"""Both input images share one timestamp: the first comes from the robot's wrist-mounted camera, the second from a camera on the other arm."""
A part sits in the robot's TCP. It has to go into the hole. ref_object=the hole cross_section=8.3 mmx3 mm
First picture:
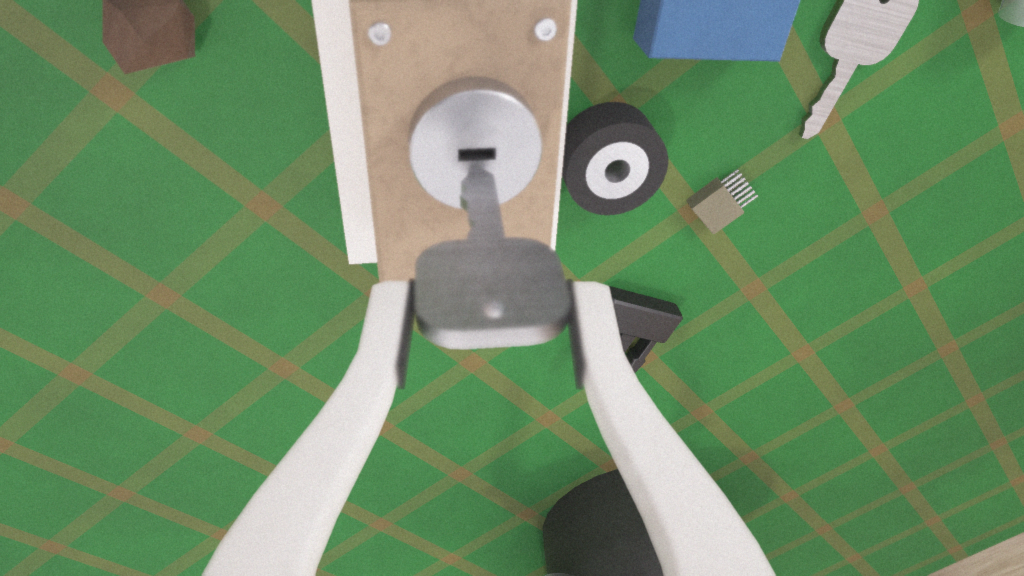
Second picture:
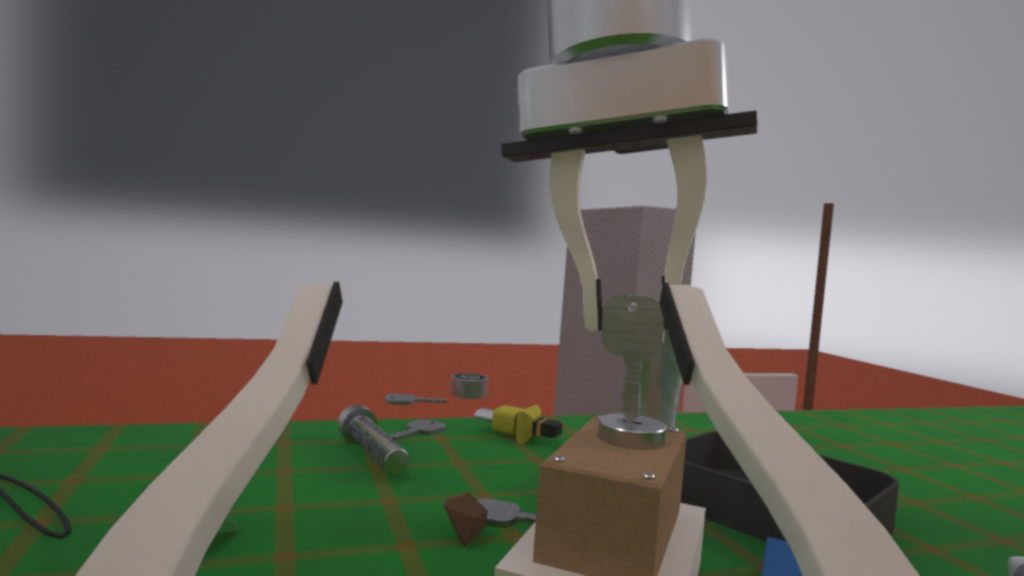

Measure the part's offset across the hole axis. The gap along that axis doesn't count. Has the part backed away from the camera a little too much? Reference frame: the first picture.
Yes
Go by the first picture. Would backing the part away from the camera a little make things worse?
Yes
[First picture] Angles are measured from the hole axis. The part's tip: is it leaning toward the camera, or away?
away
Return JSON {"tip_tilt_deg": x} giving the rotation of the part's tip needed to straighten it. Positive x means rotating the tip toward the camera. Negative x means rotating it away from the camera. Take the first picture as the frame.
{"tip_tilt_deg": 2}
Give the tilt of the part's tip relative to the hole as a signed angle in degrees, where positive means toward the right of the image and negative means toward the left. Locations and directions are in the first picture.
+2°
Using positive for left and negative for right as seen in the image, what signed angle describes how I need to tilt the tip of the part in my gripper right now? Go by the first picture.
2°
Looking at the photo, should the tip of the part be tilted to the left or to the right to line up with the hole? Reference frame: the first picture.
To the left.
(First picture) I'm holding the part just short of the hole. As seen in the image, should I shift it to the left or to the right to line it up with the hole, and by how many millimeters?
To the right, 1.5 mm
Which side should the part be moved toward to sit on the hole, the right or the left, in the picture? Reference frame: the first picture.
right
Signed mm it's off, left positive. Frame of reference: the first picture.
1.5 mm
